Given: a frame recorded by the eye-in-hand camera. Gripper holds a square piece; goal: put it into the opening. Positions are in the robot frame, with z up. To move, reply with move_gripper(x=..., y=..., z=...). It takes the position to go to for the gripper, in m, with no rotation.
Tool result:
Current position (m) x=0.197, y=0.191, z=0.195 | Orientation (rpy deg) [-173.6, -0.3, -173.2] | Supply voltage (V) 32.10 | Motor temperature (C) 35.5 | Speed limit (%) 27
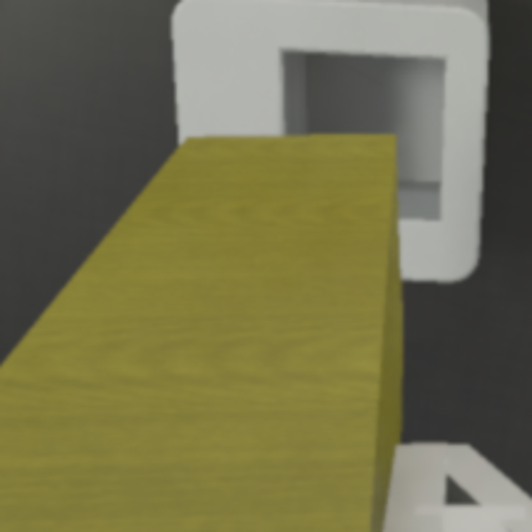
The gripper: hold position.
move_gripper(x=0.197, y=0.191, z=0.195)
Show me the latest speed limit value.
27%
